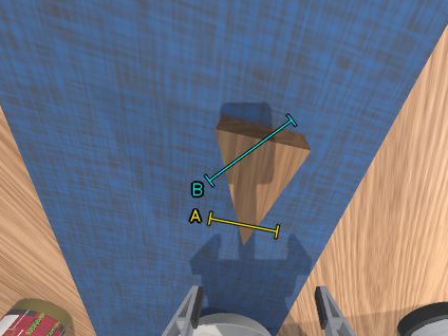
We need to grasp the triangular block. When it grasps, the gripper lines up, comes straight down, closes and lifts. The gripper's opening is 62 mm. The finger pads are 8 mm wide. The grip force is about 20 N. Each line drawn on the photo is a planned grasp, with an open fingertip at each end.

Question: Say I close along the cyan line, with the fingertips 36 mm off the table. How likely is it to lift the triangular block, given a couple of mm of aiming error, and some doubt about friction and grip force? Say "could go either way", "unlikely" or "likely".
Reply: unlikely
